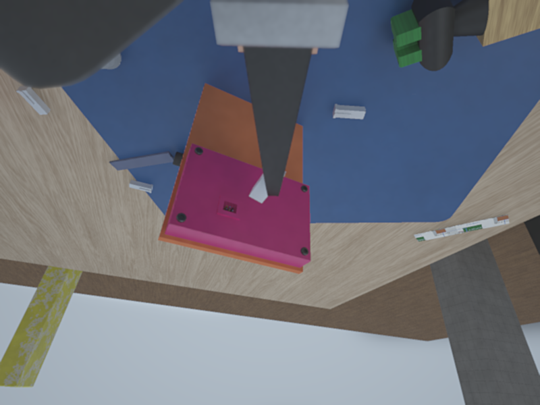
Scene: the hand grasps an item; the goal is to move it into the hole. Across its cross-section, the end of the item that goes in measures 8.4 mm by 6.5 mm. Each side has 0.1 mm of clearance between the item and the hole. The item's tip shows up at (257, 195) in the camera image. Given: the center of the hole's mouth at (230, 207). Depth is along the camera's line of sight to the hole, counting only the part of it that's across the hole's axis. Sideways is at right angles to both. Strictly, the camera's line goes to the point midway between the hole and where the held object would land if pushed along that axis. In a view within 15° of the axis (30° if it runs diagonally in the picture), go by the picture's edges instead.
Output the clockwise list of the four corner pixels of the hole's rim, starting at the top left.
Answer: (224, 200), (237, 204), (236, 213), (222, 209)
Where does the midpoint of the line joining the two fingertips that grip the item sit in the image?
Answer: (273, 181)
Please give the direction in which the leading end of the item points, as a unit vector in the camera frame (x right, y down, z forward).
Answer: [-0.38, 0.42, 0.82]
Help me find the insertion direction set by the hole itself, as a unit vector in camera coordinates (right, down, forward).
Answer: [-0.44, 0.47, 0.76]
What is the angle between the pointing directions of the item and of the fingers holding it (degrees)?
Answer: 22°
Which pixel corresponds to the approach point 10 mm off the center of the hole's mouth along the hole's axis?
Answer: (235, 199)
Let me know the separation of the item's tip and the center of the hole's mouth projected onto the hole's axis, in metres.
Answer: 0.0219 m
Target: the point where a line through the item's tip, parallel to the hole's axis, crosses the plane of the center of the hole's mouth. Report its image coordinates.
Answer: (243, 212)
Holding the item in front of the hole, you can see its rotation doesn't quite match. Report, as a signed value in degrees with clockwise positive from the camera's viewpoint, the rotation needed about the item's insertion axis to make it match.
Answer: -15 degrees
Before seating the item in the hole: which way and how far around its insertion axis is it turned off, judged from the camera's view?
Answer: clockwise 15°
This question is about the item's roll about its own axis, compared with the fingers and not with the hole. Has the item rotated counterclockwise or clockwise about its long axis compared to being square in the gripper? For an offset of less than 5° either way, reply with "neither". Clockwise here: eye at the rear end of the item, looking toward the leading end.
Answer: Clockwise
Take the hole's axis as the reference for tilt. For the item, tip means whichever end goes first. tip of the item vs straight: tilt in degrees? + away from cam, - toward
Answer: +6°
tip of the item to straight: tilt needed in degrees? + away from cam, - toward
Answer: -6°
